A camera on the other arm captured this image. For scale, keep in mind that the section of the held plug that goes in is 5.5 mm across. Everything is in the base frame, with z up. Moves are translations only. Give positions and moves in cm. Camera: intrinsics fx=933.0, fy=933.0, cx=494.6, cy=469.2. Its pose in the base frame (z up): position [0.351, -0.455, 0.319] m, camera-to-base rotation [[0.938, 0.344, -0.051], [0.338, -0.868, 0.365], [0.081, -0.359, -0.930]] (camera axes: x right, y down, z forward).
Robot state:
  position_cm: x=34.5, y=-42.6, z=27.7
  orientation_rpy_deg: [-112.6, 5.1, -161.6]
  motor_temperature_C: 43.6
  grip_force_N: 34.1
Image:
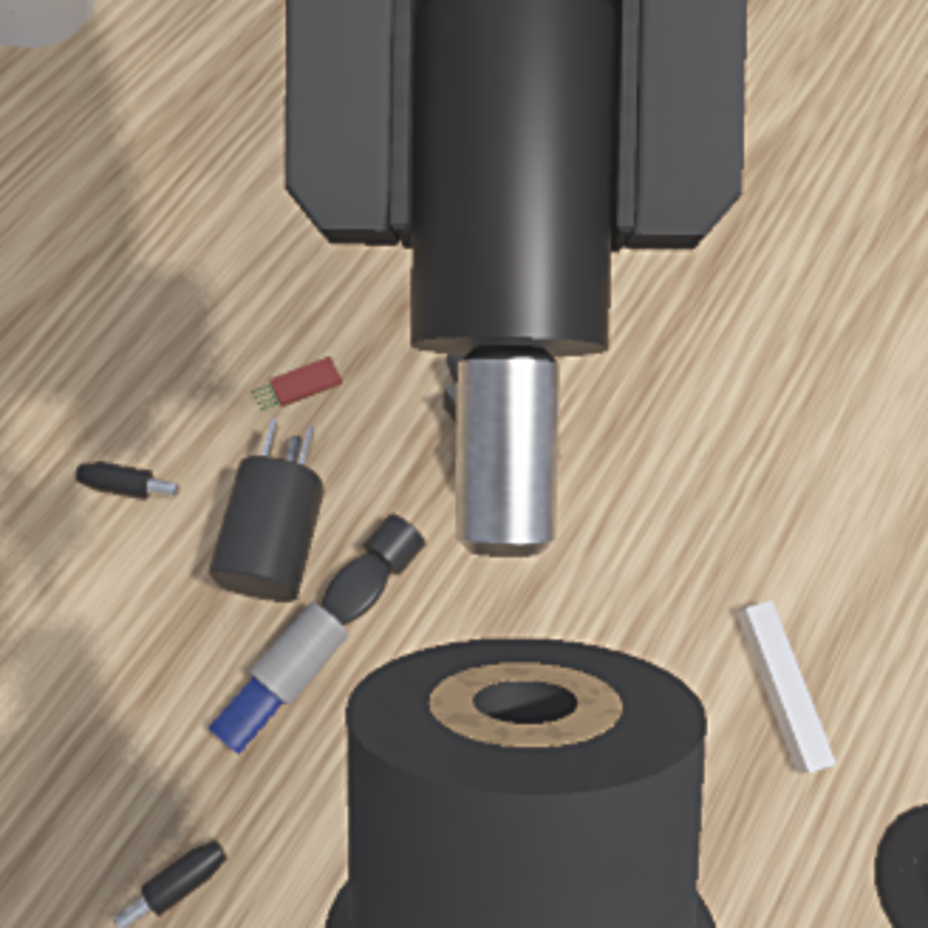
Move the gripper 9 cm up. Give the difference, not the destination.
x=0.0, y=0.0, z=9.0
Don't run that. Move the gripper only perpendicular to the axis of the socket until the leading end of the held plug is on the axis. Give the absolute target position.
x=34.6, y=-42.6, z=27.7
